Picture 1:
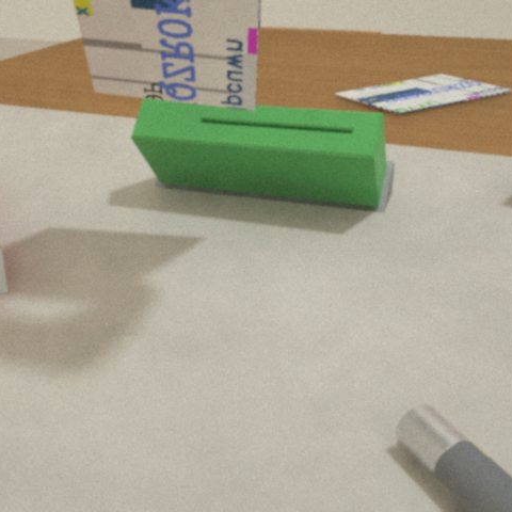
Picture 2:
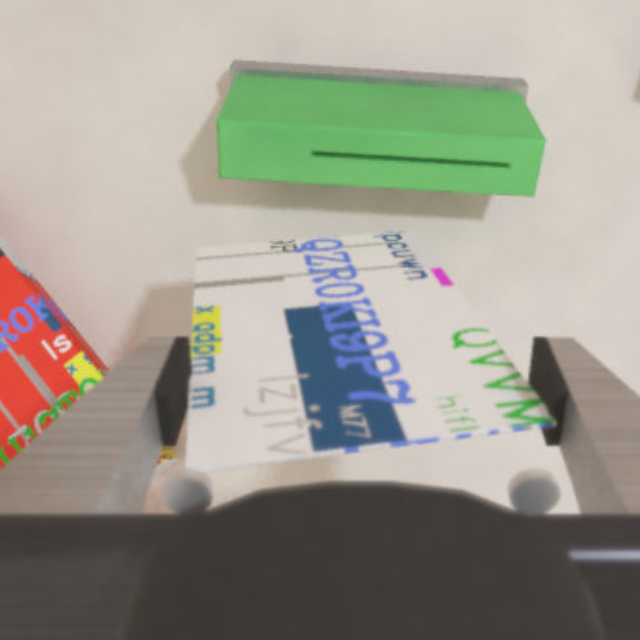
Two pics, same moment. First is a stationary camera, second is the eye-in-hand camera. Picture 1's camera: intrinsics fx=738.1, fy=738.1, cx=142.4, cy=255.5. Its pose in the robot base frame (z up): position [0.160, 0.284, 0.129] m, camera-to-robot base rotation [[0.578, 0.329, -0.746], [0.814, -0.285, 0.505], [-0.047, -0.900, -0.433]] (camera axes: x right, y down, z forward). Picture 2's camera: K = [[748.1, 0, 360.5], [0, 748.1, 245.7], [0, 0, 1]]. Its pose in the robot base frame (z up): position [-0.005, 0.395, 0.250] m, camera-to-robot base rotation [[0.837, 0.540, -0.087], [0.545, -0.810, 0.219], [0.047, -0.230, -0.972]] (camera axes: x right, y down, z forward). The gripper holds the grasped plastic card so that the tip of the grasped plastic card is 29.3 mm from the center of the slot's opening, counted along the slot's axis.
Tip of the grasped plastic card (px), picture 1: (173, 100)
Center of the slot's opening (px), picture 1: (273, 125)
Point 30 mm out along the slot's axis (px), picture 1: (257, 77)
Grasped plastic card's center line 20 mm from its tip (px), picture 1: (168, 56)
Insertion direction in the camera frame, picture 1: [0.32, 0.36, 0.88]
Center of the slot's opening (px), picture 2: (411, 160)
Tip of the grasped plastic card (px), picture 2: (307, 240)
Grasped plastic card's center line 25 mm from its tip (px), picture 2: (321, 279)
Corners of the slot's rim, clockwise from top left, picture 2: (316, 152), (505, 164), (505, 168), (315, 157)
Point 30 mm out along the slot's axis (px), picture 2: (418, 211)
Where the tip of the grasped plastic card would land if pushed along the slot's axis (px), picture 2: (313, 187)
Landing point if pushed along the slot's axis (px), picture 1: (195, 144)

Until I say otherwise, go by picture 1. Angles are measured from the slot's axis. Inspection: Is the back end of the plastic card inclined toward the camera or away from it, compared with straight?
The back end is inclined 3.4° away from the camera.

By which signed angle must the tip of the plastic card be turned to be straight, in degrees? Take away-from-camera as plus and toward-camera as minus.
+3.4°

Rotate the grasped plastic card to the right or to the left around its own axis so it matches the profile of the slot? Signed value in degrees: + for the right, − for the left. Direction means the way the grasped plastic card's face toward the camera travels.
-3.8

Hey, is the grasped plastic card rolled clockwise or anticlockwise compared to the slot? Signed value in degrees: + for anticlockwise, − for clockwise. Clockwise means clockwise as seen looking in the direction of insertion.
3.8

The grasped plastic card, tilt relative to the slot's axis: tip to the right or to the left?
Left
